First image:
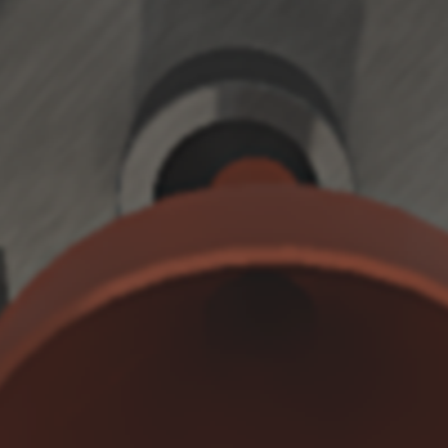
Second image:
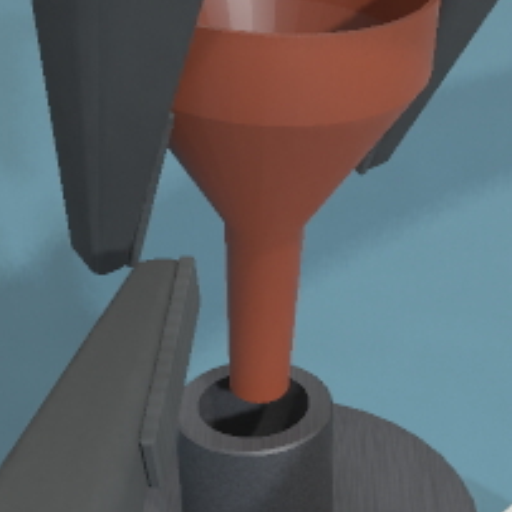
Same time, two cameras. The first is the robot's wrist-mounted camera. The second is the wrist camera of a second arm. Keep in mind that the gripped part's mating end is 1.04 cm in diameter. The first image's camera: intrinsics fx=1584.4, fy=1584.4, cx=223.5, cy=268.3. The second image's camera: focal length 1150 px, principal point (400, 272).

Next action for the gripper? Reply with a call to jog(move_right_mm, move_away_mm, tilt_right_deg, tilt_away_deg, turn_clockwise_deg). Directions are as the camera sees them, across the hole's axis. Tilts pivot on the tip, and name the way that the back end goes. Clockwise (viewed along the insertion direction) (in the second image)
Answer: jog(-0.9, -1.5, -3, 4, 0)
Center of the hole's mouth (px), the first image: (236, 202)
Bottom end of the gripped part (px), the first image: (254, 201)
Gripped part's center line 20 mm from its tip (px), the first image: (258, 286)
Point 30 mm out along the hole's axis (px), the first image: (238, 303)
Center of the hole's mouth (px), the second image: (253, 403)
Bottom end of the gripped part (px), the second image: (259, 383)
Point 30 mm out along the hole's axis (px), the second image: (245, 216)
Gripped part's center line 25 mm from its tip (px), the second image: (264, 236)
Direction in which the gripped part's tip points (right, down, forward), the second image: [-0.09, 0.83, 0.55]
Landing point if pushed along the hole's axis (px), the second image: (259, 396)
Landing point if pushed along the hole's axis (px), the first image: (254, 195)
